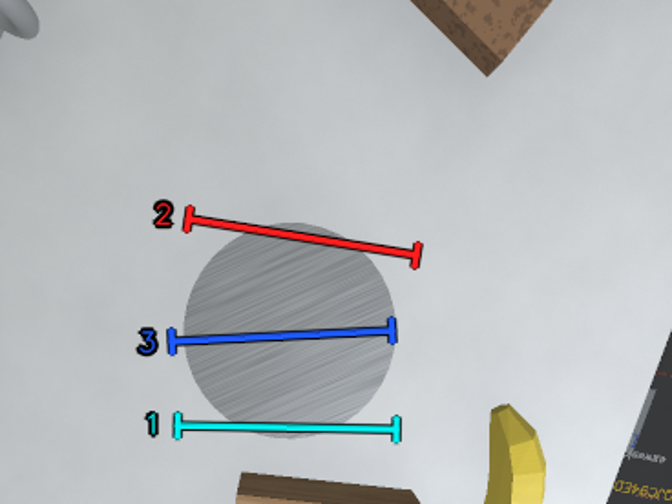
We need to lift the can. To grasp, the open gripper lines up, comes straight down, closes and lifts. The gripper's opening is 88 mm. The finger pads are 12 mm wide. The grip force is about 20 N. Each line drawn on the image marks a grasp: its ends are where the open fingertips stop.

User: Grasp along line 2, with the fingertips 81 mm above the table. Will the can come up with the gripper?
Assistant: No.
